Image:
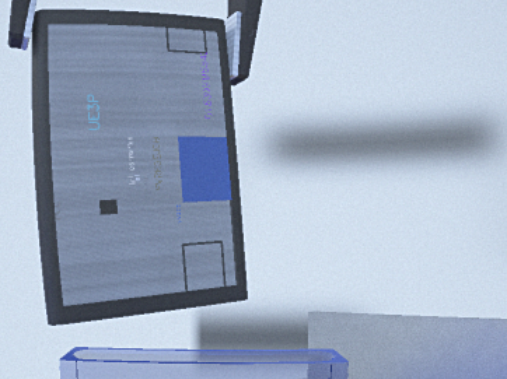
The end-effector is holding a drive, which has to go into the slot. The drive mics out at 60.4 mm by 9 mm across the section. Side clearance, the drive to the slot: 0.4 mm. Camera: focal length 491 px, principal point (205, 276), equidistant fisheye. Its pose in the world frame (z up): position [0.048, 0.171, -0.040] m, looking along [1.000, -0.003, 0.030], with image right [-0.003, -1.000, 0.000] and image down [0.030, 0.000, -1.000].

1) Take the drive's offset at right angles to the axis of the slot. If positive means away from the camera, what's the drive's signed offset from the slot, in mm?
+27.4 mm
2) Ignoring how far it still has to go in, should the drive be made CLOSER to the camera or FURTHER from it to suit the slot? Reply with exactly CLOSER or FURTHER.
CLOSER
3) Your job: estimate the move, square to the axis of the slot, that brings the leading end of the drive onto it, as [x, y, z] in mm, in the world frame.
[-26.4, -15.0, -2.7]
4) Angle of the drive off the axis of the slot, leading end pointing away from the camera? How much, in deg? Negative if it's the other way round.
1
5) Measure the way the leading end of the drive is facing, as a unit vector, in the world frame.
[0.12, -0.08, -0.99]
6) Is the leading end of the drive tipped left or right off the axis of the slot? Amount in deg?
Right, 5 deg
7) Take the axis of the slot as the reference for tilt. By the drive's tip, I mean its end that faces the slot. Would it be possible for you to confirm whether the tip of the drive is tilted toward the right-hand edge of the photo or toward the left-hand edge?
It is tilted toward the right-hand edge.
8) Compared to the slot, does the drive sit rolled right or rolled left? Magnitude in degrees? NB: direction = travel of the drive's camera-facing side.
Right, 23 deg
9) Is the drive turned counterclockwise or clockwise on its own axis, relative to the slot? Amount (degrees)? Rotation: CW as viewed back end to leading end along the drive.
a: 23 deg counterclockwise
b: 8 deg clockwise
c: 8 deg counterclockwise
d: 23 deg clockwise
a
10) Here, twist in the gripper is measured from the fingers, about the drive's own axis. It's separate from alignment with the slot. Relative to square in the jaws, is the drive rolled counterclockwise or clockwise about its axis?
Clockwise
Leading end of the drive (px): (152, 310)
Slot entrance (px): (204, 356)
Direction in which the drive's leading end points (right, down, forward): [0.08, 0.99, 0.09]
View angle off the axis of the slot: 77 deg
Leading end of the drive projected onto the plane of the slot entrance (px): (152, 334)
